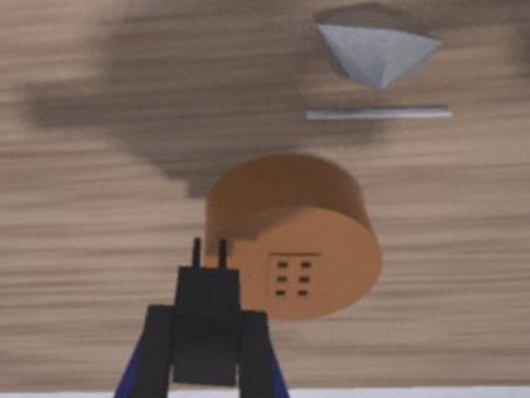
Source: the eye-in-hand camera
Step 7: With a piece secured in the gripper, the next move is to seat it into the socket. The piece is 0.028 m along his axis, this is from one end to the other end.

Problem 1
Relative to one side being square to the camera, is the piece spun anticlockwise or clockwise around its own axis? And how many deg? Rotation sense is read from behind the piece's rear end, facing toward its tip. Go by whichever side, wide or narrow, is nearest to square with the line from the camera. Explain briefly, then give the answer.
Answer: Across its tip, its midline runs from (193, 260) to (225, 262)
Square to the camera, that would run from (193, 260) to (225, 262)
So it's rolled about 0°
Answer: 0 deg
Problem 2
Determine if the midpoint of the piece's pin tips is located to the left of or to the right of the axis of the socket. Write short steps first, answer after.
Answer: Tip at (209, 261), socket at (293, 280)
Gap along the axis ≈ 7.0 mm
Pushed straight in, it lands at (210, 241)
Its miss has a component of 80.3 px to the left
Scale that way ≈ 2.9 px/mm
Offset = 80.3 / 2.9 = 27.7 mm
Answer: left
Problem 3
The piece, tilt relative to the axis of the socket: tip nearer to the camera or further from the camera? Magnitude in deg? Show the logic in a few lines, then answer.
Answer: If it were straight, the piece would be seen about 56° from end-on
It's seen about 46° from end-on
Its rear end leans 56 - 46 = 10° nearer to the camera, so its tip points further from the camera
Answer: 10 deg further
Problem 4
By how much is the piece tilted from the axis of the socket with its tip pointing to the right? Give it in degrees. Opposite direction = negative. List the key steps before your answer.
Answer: Tip at (209, 261)
20 mm back along its center line: (206, 322)
If it were straight, that would be at (207, 330)
The difference has a component of 0.7 px to the right
At about 3.61 px/mm, that's 0.7 / 3.61 = 0.2 mm
Its rear end leans asin(0.2 / 20) = 1° that way, so its tip points to the left
Answer: -1
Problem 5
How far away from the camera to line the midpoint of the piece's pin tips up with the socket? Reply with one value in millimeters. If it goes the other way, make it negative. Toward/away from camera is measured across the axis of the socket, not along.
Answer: +21.7
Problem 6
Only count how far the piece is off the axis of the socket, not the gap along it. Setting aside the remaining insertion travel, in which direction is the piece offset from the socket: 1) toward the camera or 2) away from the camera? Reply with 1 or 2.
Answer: 1
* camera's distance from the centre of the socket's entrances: 17.3 cm
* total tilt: 10 deg
